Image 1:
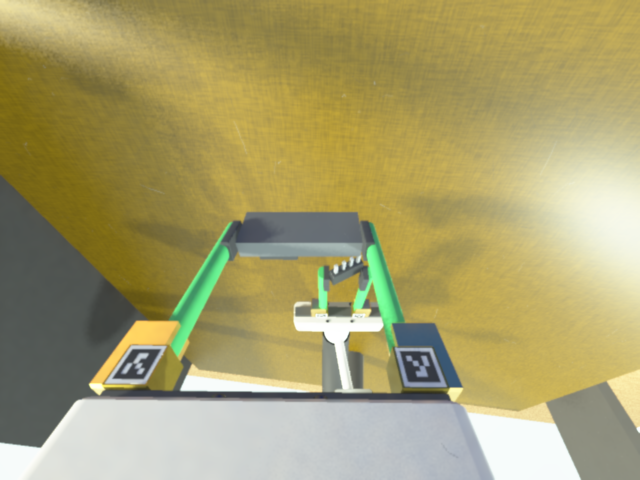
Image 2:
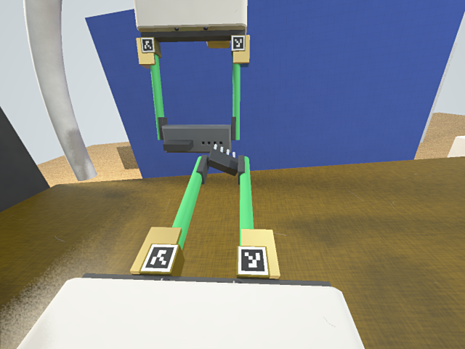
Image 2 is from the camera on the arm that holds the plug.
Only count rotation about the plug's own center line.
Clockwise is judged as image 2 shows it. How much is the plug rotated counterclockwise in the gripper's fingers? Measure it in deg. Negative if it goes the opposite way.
-27

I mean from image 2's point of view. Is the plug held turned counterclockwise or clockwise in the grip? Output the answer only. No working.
Clockwise
